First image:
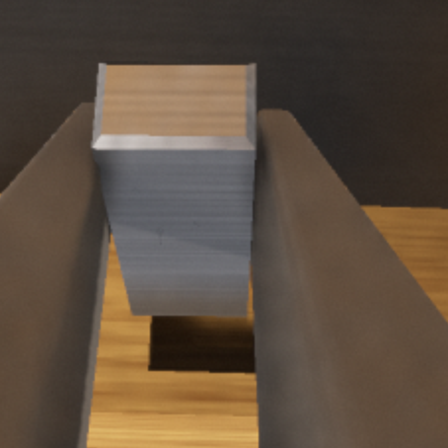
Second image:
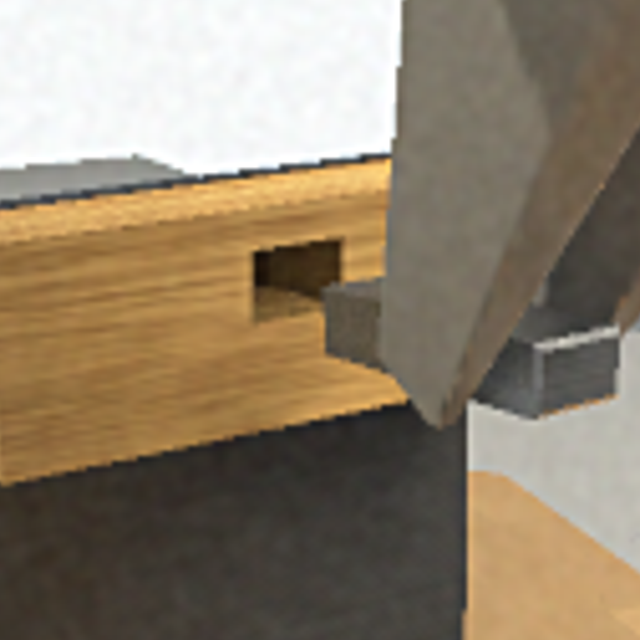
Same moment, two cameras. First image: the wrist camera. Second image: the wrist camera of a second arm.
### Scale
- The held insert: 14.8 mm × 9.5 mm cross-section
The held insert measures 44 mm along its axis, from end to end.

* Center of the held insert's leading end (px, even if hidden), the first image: (190, 284)
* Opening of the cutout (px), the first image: (206, 335)
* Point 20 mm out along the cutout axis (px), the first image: (213, 281)
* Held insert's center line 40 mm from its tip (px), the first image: (176, 122)
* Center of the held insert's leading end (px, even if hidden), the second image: (361, 311)
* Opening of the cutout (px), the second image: (298, 280)
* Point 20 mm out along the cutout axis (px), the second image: (378, 304)
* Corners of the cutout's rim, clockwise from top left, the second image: (250, 250), (343, 236), (344, 309), (252, 325)
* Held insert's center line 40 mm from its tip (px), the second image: (558, 367)
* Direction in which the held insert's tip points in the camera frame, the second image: [-0.59, -0.28, 0.75]
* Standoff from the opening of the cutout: 12 mm
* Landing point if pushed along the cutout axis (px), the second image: (313, 296)
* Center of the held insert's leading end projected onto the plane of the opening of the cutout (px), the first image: (188, 316)

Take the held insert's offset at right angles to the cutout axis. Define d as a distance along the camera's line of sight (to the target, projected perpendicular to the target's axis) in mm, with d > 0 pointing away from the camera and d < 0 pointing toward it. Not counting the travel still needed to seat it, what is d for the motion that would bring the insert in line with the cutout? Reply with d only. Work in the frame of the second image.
-3

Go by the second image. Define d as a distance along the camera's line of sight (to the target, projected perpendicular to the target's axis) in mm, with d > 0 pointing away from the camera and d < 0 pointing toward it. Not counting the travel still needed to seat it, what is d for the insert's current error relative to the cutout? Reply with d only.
3

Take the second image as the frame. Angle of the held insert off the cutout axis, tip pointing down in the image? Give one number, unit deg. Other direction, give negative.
1

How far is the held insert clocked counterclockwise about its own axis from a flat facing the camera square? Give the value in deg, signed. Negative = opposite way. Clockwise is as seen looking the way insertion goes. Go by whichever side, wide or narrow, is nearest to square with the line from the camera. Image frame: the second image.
21

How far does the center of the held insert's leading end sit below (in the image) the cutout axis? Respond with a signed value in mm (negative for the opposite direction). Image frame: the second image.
2

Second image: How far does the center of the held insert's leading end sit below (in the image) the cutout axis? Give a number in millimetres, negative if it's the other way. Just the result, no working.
2

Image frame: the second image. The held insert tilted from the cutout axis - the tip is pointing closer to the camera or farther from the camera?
Closer

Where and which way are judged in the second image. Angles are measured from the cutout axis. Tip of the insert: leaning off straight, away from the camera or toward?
Toward
